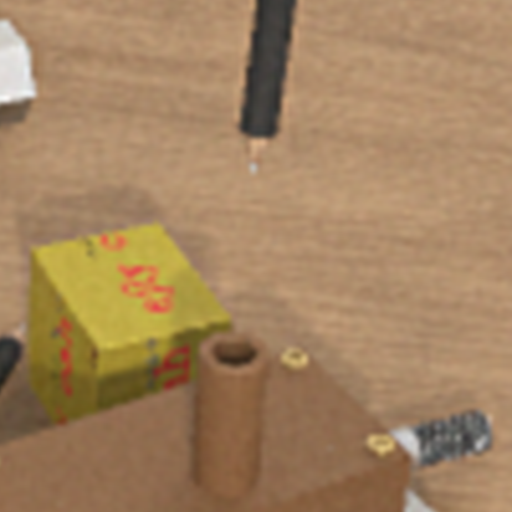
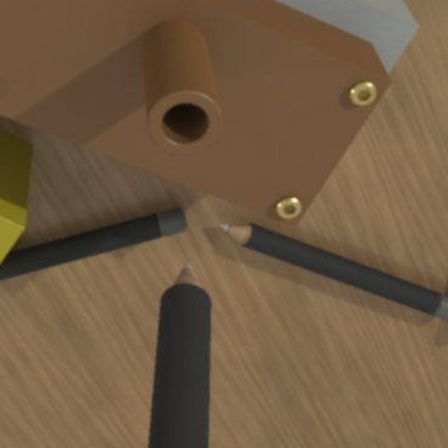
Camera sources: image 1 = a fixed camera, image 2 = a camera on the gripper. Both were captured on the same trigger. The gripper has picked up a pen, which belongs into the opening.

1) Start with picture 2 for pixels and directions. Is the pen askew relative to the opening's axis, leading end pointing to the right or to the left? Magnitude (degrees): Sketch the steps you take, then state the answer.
Leading end at (187,264)
30 mm back along its center line: (181,390)
If it were straight, that would be at (203,390)
The difference has a component of 22.0 px to the left
At about 6.67 px/mm, that's 22.0 / 6.67 = 3.3 mm
Its back end leans asin(3.3 / 30) = 6° that way, so its leading end points to the right
Answer: right, 6 degrees
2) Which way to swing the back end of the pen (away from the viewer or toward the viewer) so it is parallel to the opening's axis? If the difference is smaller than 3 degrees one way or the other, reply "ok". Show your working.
If it were straight, the pen would be seen about 39° from end-on
It's seen about 38° from end-on
Its back end leans 39 - 38 = 1° toward the viewer, so its leading end points away from the viewer
Answer: ok
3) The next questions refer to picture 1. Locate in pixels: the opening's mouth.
(234,351)
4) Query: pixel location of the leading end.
(252,171)
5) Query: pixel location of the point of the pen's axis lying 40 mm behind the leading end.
(275,5)
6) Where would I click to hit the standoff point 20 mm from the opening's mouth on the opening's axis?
(239,279)
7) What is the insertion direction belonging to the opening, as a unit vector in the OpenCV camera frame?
[-0.08, 0.84, 0.54]
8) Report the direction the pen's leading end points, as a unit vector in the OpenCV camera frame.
[-0.14, 0.88, 0.46]
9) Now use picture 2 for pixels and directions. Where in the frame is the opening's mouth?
(185,124)
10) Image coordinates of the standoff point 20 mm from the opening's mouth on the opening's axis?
(193,176)
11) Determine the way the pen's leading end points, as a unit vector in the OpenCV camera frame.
[0.06, -0.49, 0.87]
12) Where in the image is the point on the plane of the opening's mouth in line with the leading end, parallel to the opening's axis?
(170,126)
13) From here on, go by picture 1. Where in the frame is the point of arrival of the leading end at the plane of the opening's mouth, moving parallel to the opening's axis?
(239,344)
